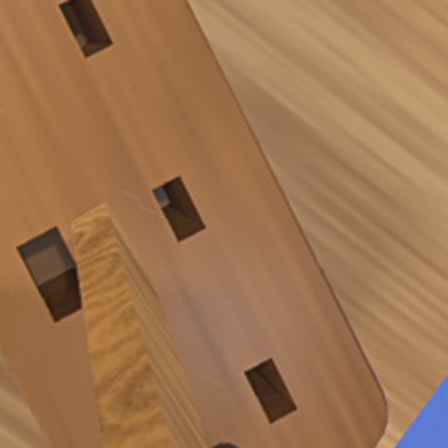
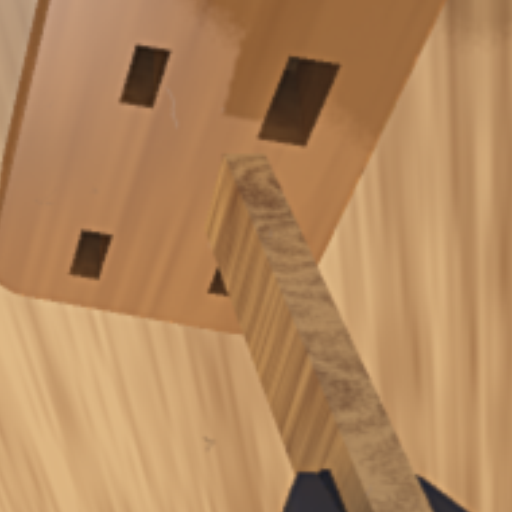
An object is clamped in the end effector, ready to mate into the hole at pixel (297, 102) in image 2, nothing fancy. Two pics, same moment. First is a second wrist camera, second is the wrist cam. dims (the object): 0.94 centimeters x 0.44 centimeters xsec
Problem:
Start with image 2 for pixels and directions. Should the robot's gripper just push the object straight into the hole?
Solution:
Not yet. Swing the object's tail end 10 degrees left, pivoting on its tip. Turn it 5 degrees clockwise, as seen from its tail end. Move the object 0.0076 m right and 0.0009 m closer to the camera. Then push it straight in.
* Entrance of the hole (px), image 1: (55, 274)
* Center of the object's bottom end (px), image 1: (110, 247)
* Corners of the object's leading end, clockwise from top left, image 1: (70, 222), (105, 202), (149, 273), (115, 292)
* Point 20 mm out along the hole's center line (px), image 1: (82, 324)
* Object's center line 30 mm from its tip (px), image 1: (145, 389)
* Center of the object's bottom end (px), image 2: (233, 192)
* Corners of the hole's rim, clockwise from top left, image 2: (289, 55), (341, 64), (305, 147), (256, 138)
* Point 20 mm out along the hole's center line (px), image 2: (312, 205)
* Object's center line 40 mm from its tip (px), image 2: (337, 443)
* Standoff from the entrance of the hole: 0.0140 m
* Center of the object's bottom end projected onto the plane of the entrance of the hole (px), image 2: (228, 122)
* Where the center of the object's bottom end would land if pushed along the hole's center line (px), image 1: (88, 222)
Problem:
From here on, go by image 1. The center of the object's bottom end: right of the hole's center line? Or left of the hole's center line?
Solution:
Right
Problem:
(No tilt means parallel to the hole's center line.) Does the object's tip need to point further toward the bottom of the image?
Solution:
Yes
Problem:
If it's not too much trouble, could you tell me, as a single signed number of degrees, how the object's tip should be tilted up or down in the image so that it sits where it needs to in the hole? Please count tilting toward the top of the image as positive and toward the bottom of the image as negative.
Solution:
-8°
